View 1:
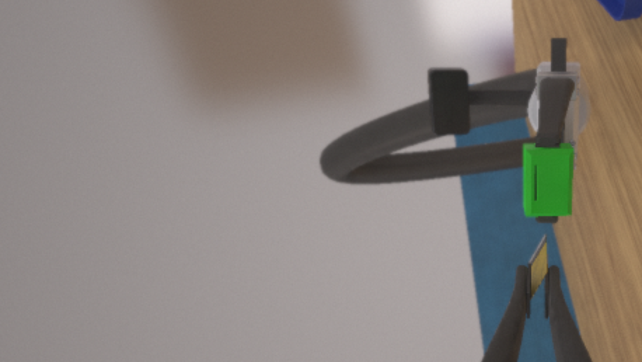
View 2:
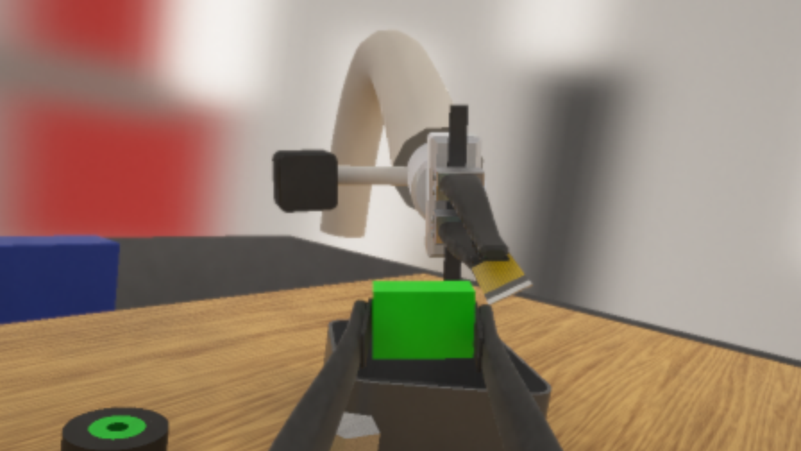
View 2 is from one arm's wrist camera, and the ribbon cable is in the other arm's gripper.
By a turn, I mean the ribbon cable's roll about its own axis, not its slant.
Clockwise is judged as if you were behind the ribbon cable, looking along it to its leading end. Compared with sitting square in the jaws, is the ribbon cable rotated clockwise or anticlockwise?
Clockwise
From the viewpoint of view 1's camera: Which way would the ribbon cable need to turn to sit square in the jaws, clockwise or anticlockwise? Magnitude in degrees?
Anticlockwise, 28°
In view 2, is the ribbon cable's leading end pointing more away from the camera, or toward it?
Toward
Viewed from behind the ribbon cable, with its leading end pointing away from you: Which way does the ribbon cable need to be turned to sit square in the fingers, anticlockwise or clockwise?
Anticlockwise
